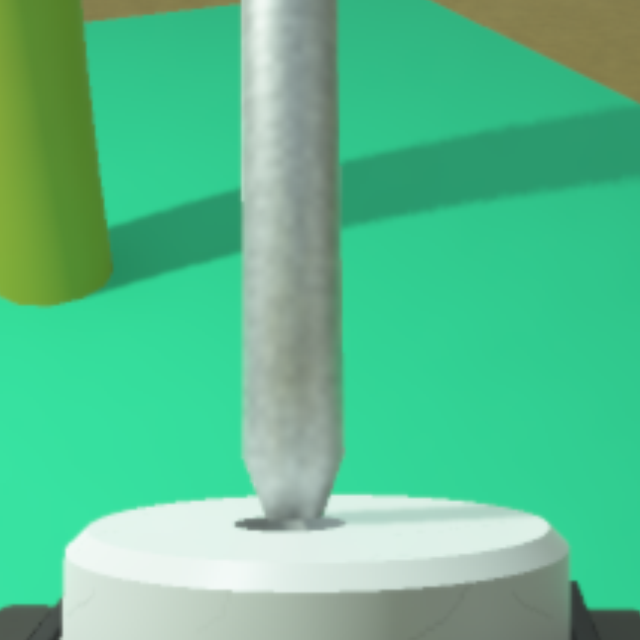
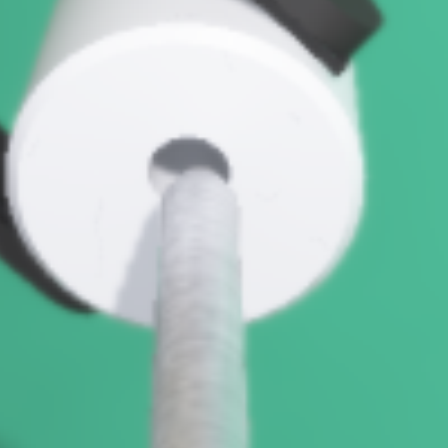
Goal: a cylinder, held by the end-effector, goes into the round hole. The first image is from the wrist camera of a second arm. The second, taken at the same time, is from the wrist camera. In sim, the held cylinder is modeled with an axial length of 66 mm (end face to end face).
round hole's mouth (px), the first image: (289, 523)
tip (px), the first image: (294, 516)
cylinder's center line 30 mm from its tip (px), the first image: (290, 99)
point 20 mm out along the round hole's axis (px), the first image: (295, 233)
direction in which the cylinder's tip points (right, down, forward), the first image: [0.02, 0.99, -0.13]
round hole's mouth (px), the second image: (189, 173)
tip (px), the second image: (199, 183)
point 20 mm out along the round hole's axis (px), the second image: (176, 294)
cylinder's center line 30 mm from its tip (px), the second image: (199, 381)
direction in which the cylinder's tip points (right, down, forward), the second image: [0.00, -0.70, 0.72]
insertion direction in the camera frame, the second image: [0.05, -0.70, 0.71]
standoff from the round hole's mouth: 0.2 mm
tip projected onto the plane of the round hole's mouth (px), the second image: (199, 182)
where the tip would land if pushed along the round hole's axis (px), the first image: (294, 520)
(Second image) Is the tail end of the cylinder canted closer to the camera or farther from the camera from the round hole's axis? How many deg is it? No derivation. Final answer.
0 degrees
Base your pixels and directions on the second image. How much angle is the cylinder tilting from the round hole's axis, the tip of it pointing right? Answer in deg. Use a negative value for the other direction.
-3
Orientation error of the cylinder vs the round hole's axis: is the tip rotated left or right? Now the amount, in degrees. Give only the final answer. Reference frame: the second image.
left, 3 degrees
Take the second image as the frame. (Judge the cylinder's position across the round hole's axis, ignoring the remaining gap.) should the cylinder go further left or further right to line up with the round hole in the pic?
further left
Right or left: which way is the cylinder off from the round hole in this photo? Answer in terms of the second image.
It's off to the right.
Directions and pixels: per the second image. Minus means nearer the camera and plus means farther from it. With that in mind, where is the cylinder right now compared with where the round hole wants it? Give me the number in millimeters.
+0.9 mm
